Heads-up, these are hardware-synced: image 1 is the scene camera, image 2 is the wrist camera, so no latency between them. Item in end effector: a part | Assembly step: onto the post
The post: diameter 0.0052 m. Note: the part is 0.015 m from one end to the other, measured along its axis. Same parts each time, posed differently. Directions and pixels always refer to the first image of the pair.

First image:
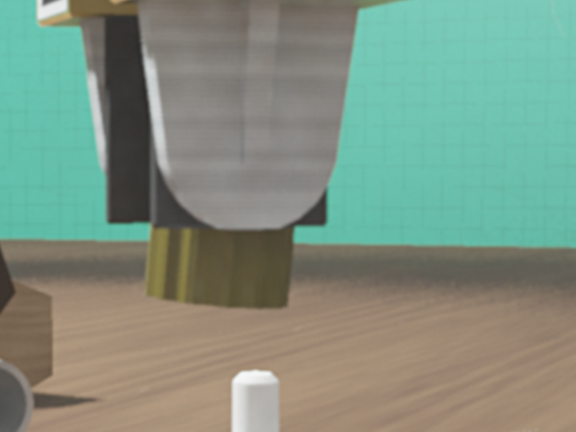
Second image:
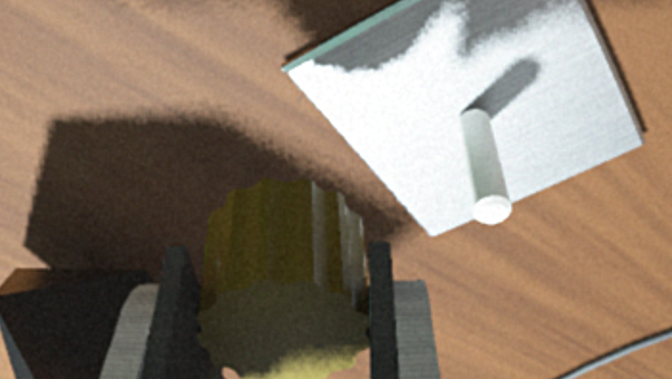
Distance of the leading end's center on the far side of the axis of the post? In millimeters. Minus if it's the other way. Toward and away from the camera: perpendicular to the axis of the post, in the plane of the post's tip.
27.0
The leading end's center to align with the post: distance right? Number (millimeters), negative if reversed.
5.0
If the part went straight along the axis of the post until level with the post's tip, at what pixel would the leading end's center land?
(215, 351)
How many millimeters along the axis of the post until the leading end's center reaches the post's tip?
6.7 mm

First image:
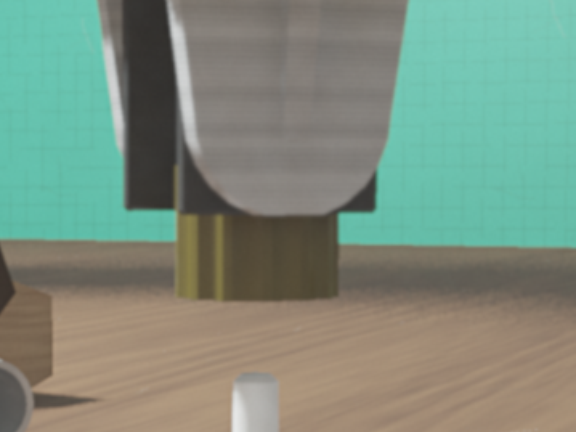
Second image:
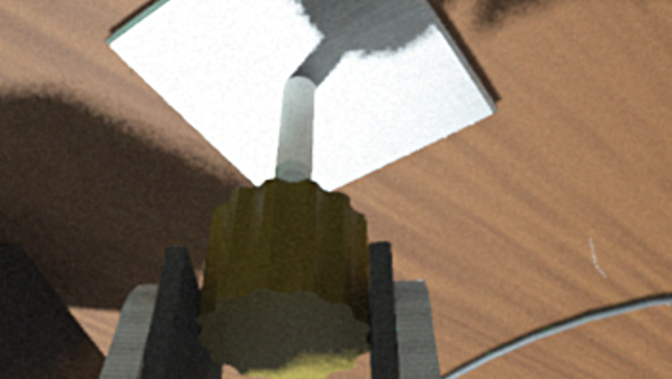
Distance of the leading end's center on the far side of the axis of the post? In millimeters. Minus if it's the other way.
0.0
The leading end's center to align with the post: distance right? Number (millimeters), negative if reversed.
0.0
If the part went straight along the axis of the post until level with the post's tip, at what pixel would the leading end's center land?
(256, 373)
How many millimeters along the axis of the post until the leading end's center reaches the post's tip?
9.1 mm

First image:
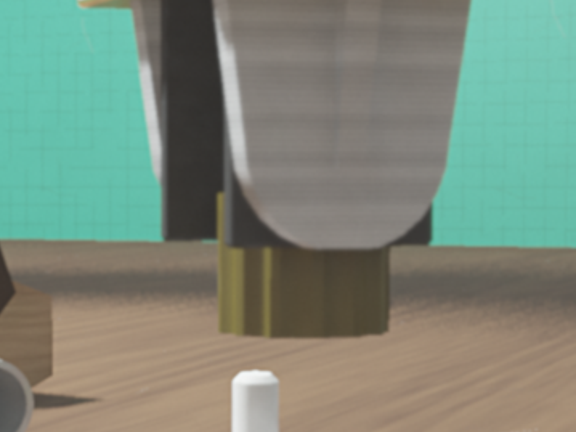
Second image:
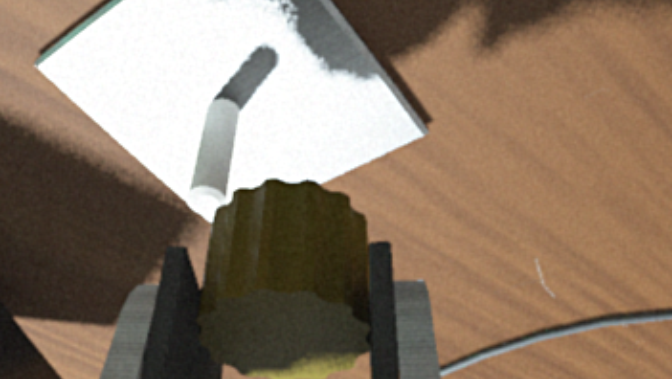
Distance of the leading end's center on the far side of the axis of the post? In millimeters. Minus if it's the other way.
-10.1
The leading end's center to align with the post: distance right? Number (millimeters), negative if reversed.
-5.3
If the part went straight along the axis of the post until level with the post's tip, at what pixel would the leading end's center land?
(302, 384)
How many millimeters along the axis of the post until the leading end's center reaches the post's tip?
5.9 mm

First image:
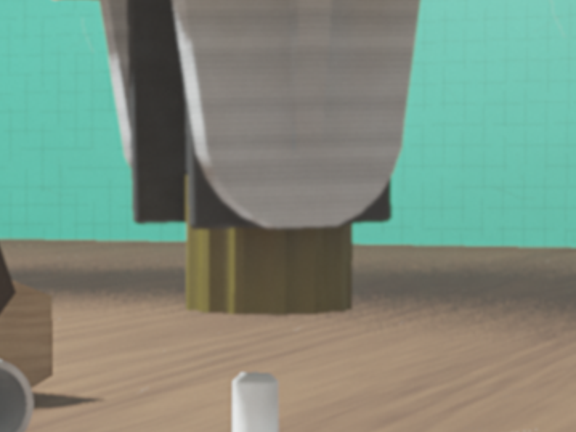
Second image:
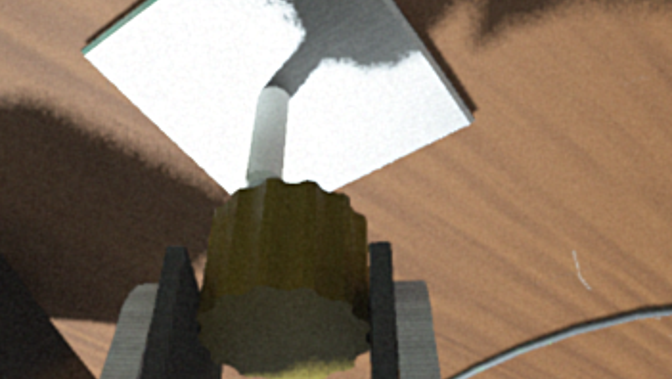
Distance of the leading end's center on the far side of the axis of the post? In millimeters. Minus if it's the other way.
-3.7
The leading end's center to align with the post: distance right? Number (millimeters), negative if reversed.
-1.4
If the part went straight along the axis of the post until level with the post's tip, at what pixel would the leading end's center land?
(268, 377)
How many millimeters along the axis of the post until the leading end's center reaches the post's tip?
7.9 mm

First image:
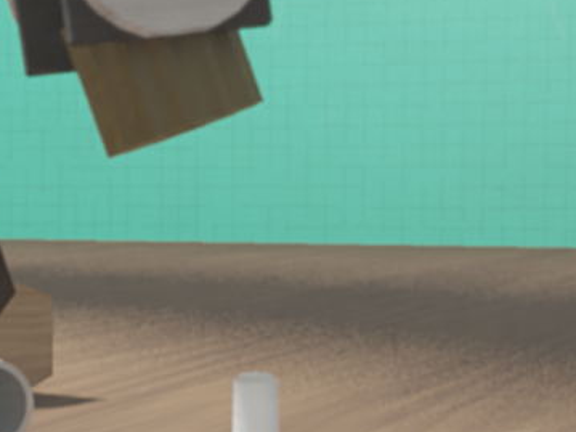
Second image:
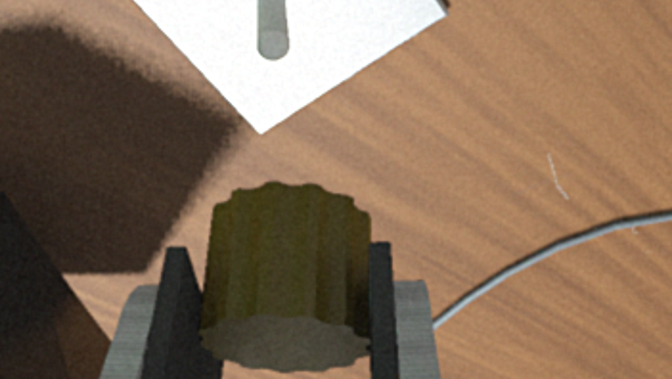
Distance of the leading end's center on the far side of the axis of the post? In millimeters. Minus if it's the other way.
-3.5
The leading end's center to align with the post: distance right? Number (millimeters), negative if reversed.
8.2
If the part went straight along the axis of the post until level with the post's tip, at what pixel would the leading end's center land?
(185, 376)
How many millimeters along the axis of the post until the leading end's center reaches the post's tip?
28.3 mm

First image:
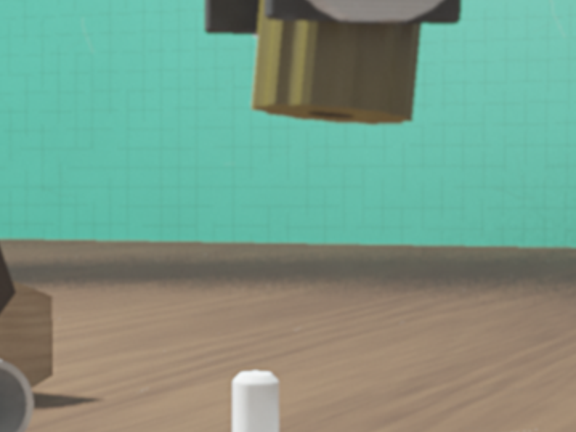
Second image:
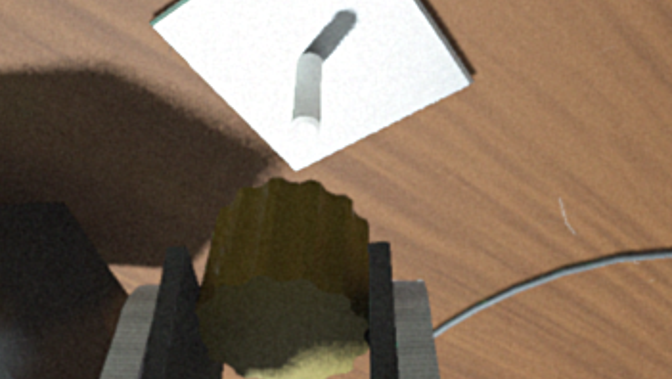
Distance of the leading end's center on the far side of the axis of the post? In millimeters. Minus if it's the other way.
3.4
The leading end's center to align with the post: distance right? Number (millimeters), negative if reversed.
-8.5
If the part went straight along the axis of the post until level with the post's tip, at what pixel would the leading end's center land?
(328, 371)
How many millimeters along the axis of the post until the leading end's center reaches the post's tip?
30.2 mm
